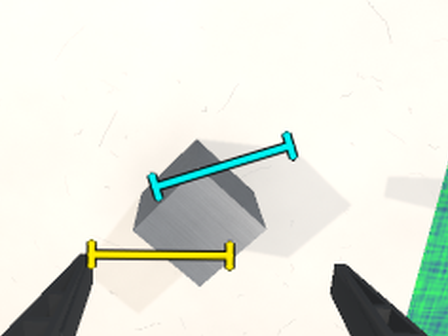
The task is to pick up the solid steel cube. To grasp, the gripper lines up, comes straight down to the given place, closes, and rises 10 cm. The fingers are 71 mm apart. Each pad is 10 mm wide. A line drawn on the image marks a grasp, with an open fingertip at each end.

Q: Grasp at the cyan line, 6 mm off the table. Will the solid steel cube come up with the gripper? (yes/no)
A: no
